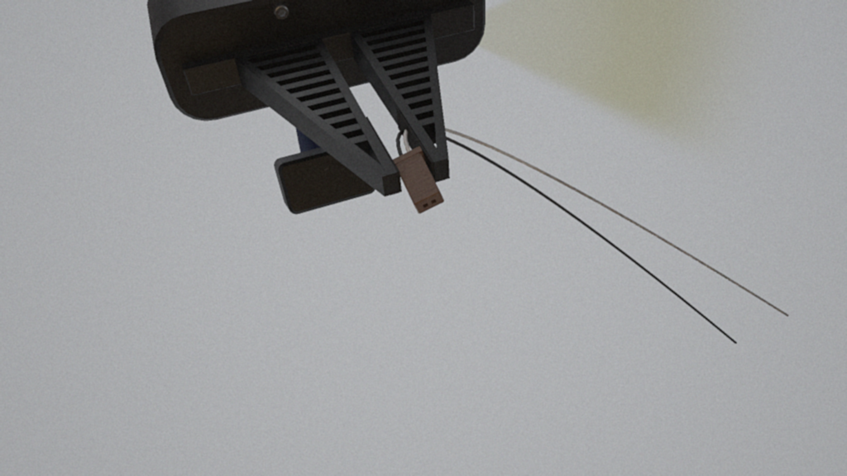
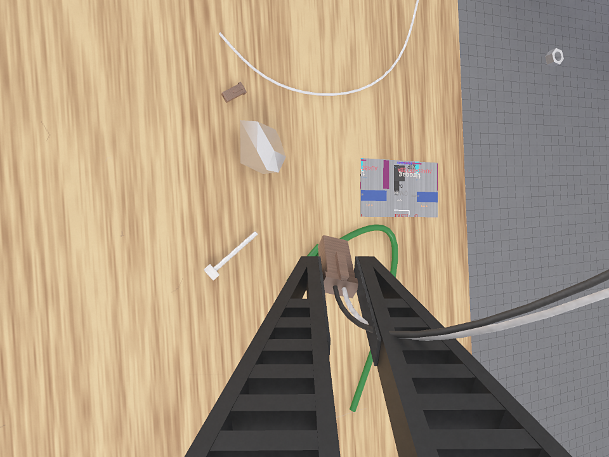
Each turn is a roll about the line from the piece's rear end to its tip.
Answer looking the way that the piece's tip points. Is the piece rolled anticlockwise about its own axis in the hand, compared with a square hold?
no
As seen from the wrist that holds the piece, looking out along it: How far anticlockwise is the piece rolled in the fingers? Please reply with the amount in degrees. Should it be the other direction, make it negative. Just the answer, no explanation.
-17
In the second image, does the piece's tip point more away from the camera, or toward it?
away
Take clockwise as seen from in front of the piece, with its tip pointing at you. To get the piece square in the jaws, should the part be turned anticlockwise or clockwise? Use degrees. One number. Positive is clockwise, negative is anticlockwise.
17
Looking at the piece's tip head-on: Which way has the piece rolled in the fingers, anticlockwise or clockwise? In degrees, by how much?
anticlockwise, 17 deg
